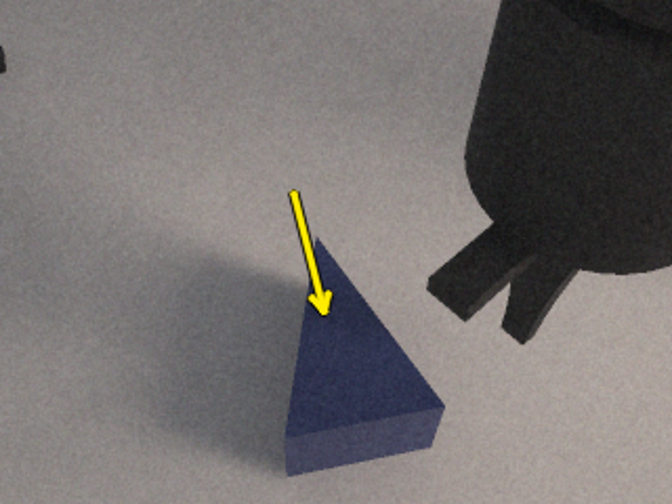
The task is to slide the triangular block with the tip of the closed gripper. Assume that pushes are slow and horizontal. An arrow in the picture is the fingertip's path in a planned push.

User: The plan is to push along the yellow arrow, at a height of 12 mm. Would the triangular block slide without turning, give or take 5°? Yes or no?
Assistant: Yes
